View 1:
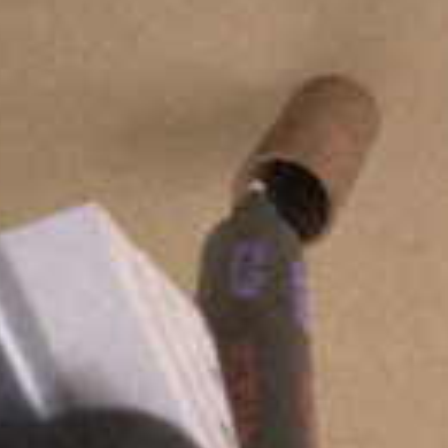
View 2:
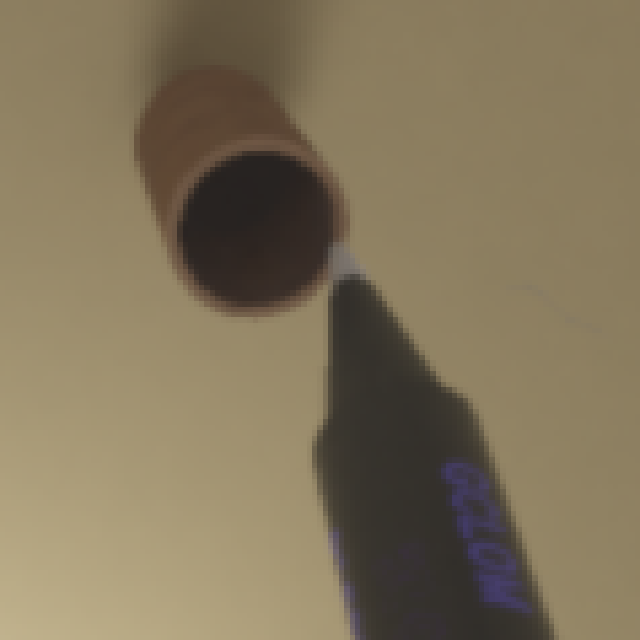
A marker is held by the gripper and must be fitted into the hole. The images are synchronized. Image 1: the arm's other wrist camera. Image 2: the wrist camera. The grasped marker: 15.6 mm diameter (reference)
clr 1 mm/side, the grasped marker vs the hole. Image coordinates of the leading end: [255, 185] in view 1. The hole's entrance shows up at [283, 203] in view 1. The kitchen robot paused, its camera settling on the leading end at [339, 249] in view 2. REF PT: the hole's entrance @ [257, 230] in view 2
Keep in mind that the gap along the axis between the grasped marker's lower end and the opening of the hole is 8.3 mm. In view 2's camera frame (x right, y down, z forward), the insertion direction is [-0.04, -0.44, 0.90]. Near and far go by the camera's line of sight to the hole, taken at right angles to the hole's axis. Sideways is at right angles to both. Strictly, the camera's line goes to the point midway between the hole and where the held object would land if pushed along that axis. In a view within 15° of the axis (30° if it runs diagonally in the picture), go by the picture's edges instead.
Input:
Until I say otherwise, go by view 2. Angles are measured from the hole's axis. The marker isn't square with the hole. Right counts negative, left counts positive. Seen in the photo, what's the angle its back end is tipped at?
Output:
9°

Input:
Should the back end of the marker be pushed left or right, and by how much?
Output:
Right, 9°

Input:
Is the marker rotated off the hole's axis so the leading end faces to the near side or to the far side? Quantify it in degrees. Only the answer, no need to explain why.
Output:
Near side, 13°

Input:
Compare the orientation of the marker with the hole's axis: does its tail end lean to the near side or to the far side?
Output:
Far side

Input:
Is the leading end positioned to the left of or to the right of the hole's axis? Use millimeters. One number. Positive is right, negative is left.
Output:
6.3
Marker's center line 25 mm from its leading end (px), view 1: [253, 237]
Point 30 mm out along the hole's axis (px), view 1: [236, 280]
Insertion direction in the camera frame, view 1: [0.21, -0.51, 0.83]
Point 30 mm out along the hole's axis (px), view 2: [301, 312]
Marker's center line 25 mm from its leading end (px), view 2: [379, 387]
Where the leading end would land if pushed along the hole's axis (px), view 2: [325, 229]
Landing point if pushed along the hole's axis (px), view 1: [268, 166]
